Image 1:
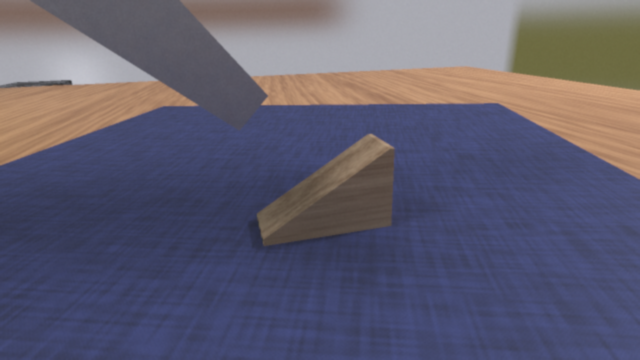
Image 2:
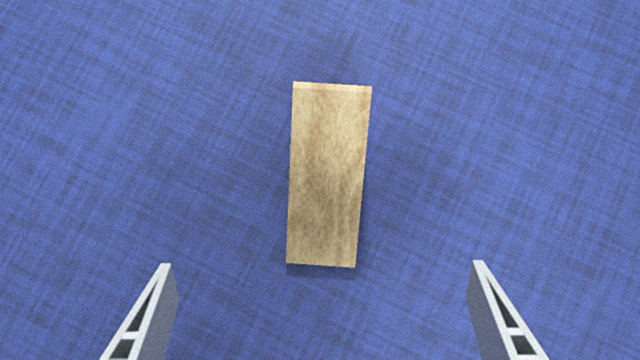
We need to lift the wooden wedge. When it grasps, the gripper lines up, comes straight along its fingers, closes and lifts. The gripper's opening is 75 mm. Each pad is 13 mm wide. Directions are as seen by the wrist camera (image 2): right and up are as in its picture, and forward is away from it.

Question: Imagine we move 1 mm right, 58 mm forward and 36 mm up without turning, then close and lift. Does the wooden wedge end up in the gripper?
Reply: Yes.

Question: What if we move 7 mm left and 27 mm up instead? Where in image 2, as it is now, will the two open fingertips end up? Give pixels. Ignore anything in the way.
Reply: (149, 174) and (443, 171)

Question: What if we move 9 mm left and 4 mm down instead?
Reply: (138, 296) and (431, 293)

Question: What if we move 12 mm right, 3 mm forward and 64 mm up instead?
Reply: (225, 33) and (513, 30)
